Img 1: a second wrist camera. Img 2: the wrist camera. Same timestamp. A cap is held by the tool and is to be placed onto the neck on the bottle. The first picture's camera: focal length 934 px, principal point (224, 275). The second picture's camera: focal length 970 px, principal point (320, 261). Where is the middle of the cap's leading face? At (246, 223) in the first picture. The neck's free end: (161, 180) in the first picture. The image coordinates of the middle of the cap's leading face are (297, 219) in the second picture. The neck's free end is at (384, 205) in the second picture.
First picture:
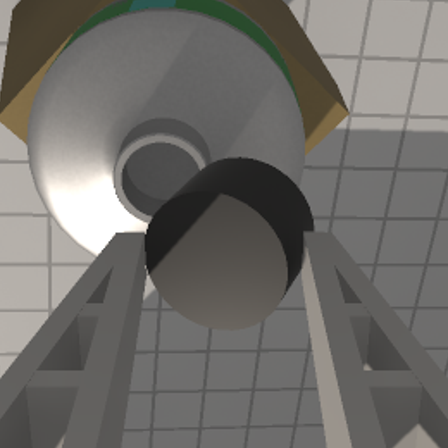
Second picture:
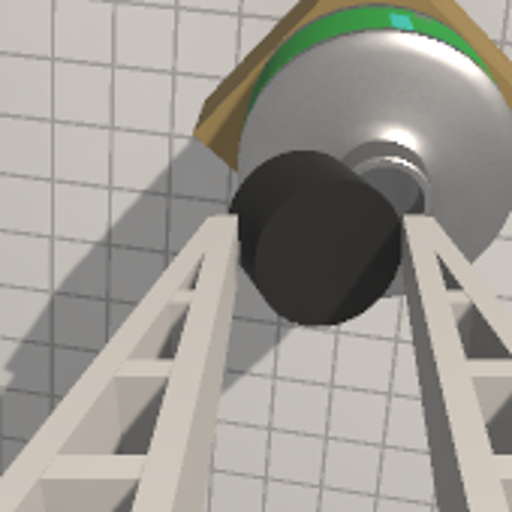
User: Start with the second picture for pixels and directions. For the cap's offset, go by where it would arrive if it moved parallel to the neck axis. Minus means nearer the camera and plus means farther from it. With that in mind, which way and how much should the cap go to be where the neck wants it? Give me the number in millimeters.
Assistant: +4 mm

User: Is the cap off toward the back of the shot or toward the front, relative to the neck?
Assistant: Toward the front

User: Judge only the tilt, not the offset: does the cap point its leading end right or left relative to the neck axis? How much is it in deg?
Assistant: 20° left
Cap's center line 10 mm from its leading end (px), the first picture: (226, 248)
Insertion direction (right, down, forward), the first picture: [0.00, -0.44, 0.90]
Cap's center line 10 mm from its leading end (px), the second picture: (318, 242)
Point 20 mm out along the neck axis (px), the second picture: (391, 254)
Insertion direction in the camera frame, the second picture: [0.00, -0.44, 0.90]
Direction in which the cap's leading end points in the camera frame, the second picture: [-0.35, -0.38, 0.86]
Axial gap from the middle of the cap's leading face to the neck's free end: 13 mm
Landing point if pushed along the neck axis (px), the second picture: (298, 190)
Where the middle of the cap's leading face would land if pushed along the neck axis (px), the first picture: (245, 195)
